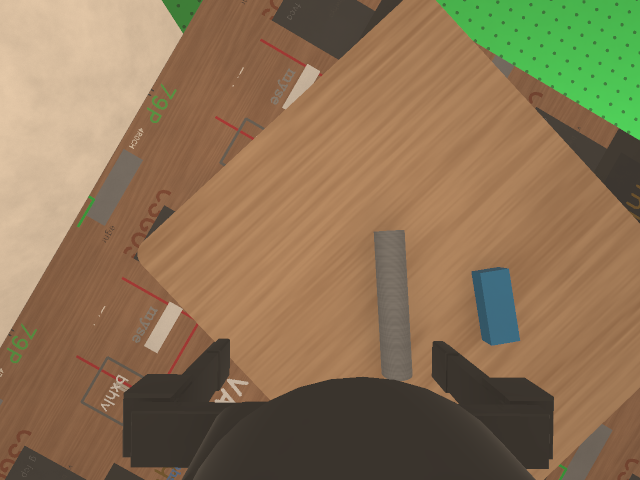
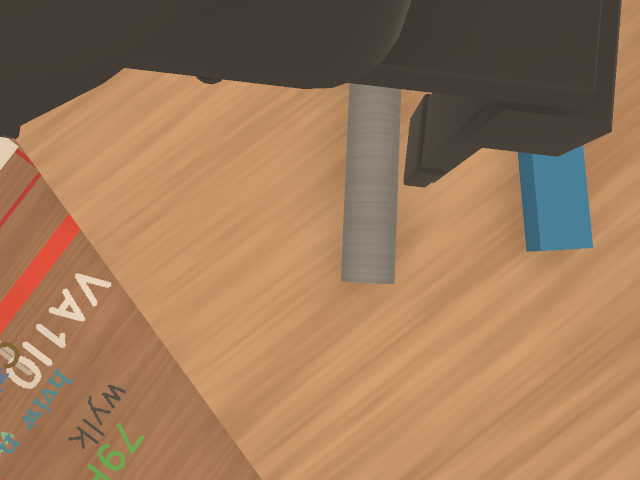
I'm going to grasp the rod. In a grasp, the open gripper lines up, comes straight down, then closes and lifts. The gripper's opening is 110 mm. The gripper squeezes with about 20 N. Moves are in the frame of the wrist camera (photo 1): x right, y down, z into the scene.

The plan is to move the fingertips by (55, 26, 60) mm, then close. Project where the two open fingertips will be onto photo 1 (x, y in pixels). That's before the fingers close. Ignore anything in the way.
(328, 357) and (471, 359)

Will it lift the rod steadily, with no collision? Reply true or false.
false

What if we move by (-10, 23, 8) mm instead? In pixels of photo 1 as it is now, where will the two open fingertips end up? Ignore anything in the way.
(217, 392) and (409, 393)

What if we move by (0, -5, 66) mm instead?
(257, 315) and (398, 317)

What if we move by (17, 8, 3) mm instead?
(262, 369) and (459, 371)

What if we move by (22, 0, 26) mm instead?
(277, 340) and (449, 342)
